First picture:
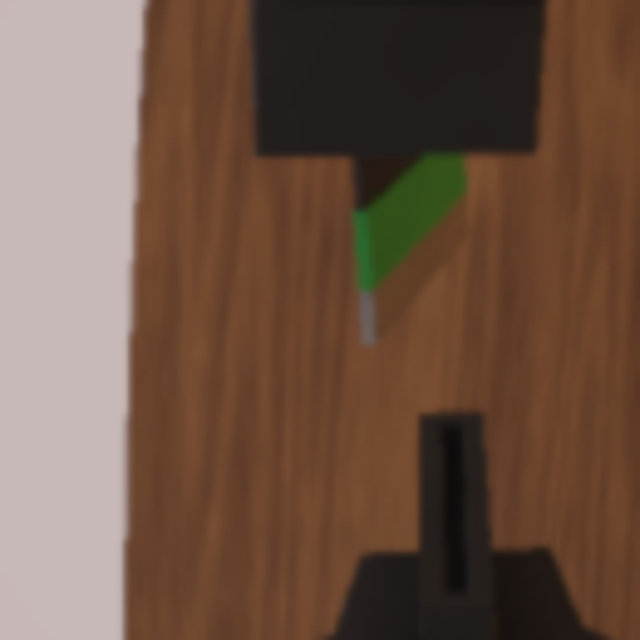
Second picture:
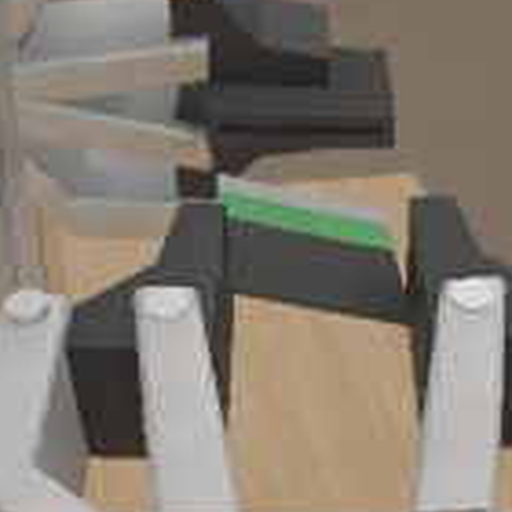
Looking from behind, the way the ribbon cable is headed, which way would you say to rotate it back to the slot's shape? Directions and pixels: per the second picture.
Counterclockwise.
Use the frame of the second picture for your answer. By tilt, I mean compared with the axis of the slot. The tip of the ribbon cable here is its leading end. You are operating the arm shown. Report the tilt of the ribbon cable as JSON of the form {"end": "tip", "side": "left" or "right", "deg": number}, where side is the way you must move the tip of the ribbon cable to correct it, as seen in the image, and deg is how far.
{"end": "tip", "side": "right", "deg": 6}
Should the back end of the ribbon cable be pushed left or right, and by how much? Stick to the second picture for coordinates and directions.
Left, 6°
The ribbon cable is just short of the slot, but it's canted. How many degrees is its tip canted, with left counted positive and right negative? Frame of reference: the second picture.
+6°
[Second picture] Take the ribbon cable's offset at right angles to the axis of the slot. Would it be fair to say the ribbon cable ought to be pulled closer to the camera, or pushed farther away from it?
pushed
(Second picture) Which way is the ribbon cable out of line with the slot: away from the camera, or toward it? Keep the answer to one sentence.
It is out of line toward the camera.
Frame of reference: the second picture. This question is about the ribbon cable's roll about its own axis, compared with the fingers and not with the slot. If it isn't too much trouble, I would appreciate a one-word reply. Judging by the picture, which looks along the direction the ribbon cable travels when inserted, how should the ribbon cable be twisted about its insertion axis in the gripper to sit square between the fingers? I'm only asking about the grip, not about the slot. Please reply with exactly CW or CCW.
CCW
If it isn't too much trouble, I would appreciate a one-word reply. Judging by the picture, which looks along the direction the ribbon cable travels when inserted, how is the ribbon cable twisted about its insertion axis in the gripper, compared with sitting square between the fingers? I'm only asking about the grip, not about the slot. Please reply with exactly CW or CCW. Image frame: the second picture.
CW
